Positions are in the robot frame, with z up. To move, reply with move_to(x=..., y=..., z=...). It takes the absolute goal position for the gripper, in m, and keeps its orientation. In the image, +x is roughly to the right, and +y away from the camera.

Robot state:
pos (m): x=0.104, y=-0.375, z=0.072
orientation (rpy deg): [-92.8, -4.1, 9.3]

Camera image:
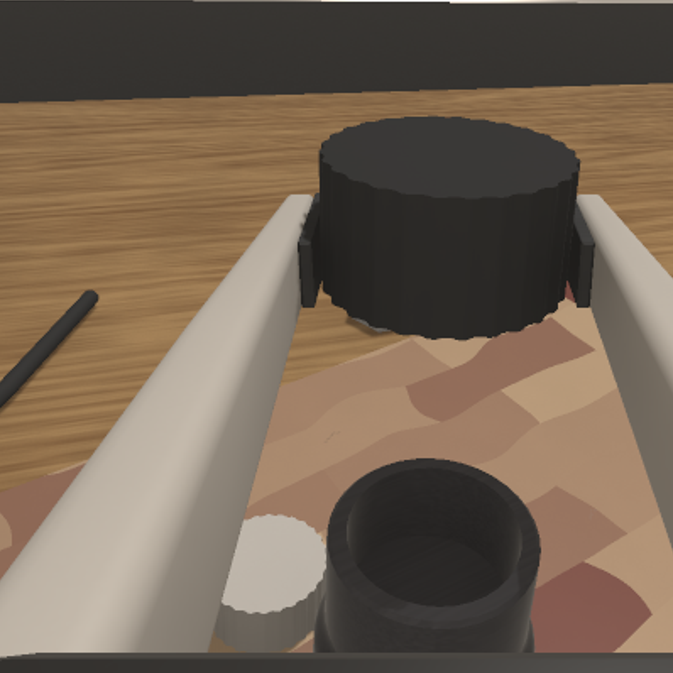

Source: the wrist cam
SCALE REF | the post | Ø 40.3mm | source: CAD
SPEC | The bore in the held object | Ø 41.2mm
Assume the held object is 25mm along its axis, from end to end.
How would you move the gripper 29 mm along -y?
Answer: move_to(x=0.104, y=-0.404, z=0.072)
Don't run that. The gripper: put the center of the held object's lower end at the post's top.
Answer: move_to(x=0.109, y=-0.397, z=0.030)
